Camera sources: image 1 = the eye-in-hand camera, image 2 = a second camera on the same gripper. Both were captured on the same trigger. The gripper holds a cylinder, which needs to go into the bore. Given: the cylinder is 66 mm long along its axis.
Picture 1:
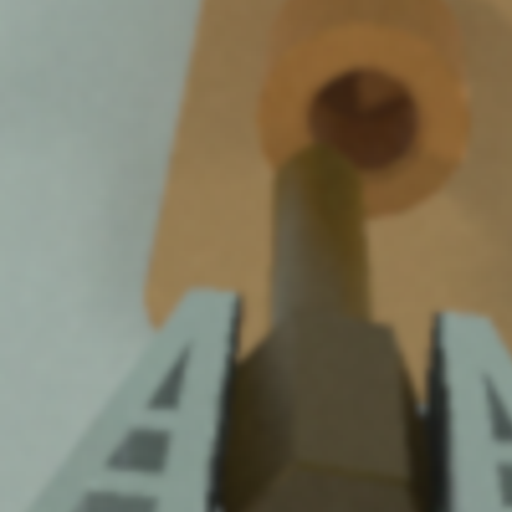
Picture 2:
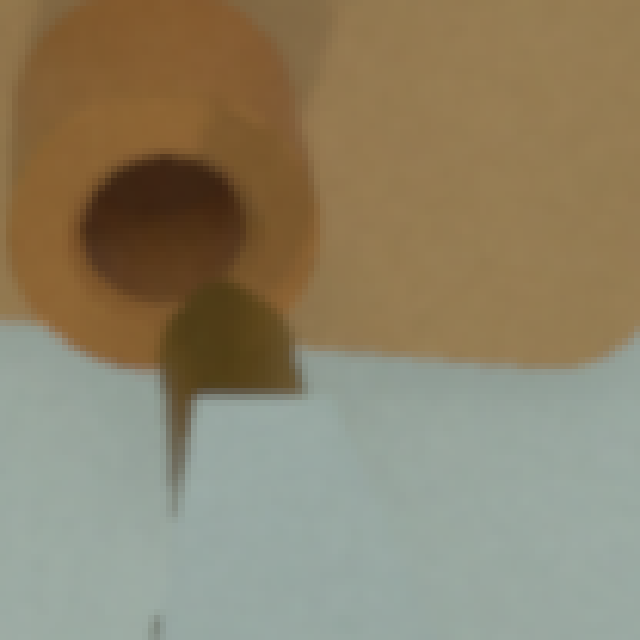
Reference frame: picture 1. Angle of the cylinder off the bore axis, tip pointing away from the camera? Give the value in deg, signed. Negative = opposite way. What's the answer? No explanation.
0
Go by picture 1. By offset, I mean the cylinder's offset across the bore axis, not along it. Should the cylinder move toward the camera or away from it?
toward
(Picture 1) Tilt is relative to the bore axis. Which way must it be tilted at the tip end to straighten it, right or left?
right
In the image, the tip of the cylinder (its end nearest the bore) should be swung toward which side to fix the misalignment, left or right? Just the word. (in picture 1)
right
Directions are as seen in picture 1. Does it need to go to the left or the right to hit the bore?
right
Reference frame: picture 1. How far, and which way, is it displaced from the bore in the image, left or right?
4.6 mm left
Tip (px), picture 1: (316, 167)
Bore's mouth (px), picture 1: (363, 125)
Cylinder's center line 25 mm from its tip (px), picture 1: (320, 284)
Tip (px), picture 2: (220, 315)
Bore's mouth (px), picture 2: (164, 236)
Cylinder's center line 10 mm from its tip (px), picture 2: (231, 385)
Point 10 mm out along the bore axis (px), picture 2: (171, 309)
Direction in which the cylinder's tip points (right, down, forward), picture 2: [-0.05, -0.25, 0.97]
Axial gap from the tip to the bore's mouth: 3.1 mm
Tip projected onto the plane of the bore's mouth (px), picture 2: (218, 292)
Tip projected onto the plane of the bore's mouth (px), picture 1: (317, 154)
